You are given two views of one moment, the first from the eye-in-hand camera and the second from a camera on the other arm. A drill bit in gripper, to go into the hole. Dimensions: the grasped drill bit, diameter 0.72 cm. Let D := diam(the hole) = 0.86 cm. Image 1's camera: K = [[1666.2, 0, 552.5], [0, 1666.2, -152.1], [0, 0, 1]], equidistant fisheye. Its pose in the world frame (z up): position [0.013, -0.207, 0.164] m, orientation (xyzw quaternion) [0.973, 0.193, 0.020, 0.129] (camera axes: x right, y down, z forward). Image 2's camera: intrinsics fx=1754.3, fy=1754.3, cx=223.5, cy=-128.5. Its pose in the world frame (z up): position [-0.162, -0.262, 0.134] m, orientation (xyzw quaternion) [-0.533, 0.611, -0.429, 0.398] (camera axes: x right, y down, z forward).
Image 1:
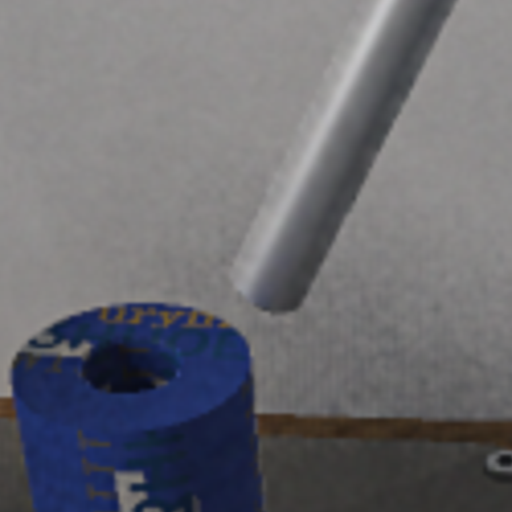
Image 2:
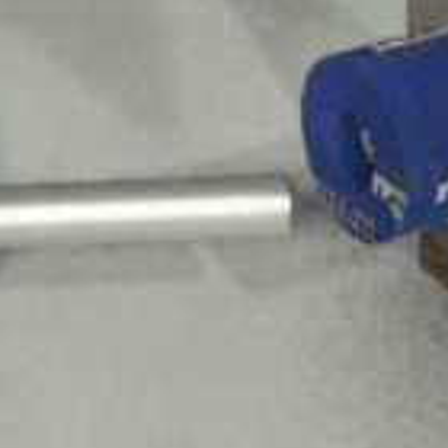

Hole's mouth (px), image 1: (130, 363)
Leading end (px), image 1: (263, 292)
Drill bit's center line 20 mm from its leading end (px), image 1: (351, 116)
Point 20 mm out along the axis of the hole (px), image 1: (105, 156)
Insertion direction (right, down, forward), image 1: [0.00, 0.97, 0.26]
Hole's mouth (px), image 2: (351, 150)
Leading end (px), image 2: (293, 203)
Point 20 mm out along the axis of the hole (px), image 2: (189, 197)
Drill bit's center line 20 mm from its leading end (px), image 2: (120, 211)
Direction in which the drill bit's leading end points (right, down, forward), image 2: [1.00, -0.04, 0.04]
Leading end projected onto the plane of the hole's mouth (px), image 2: (304, 200)
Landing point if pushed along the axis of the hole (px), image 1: (264, 305)
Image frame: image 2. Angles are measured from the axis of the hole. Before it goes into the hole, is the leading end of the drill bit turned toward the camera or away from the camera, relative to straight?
toward
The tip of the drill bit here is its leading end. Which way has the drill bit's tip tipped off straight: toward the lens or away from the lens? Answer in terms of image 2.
Toward the lens, by 23°.
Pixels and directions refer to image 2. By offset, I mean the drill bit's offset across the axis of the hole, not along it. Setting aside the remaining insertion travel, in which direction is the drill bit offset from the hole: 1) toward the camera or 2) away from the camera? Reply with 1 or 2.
2
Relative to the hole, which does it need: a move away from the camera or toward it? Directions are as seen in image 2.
toward
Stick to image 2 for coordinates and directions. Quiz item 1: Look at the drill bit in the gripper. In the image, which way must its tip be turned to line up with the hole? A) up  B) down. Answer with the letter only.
A
